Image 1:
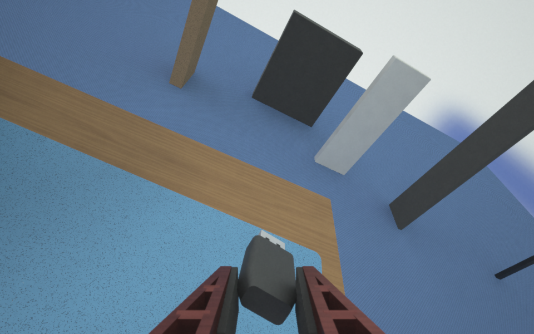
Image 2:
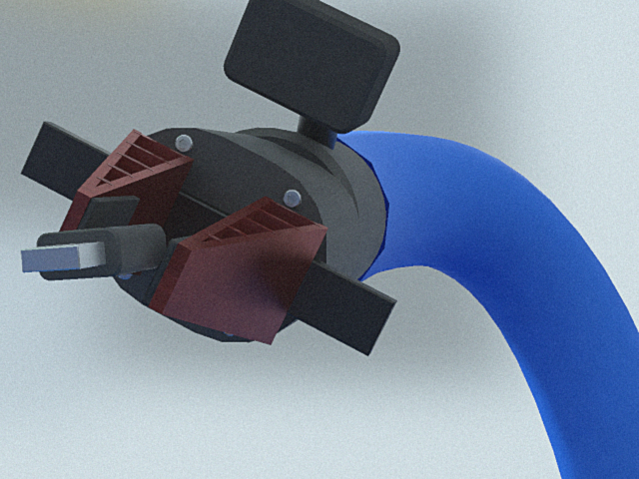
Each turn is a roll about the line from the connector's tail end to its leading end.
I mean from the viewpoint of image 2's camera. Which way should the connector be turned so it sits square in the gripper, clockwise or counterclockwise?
clockwise

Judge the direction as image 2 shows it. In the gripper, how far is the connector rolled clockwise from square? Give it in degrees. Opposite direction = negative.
-31

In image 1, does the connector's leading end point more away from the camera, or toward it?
away

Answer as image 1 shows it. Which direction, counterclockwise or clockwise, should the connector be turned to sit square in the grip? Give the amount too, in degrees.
31° counterclockwise
